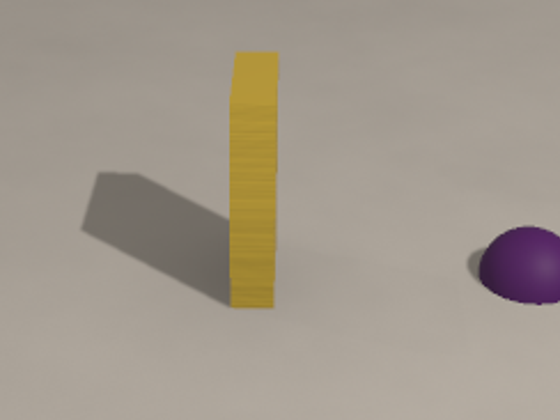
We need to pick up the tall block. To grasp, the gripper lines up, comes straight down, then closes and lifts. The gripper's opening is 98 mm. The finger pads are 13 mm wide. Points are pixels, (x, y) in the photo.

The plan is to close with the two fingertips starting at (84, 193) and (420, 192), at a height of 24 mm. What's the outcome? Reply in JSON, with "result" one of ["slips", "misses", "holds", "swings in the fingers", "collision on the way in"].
{"result": "holds"}
